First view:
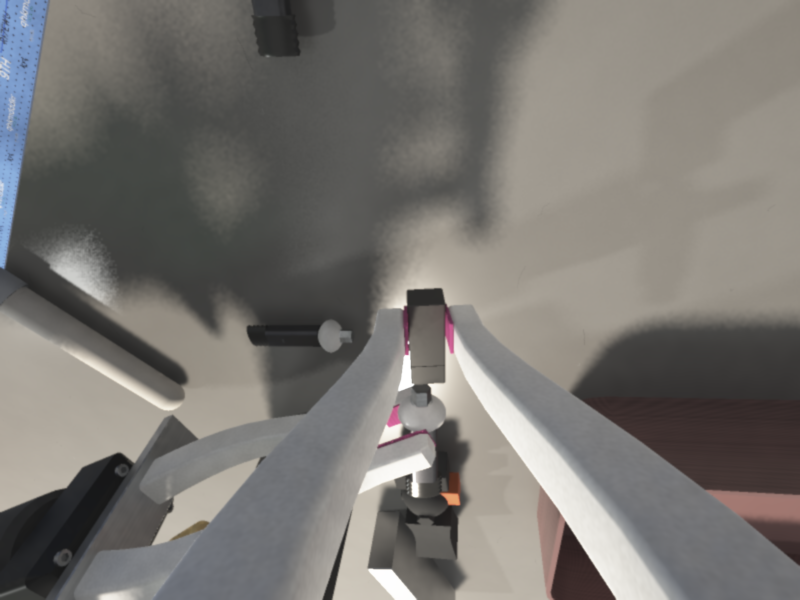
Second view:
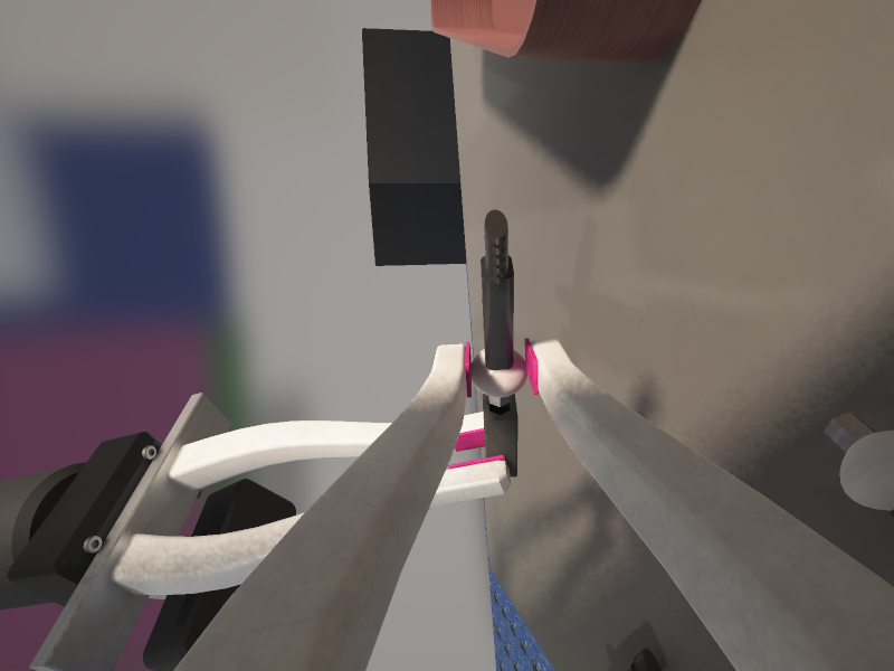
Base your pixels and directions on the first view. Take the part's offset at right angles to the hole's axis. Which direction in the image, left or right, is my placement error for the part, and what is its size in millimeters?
Left, 2.0 mm
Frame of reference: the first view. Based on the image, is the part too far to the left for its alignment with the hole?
Yes
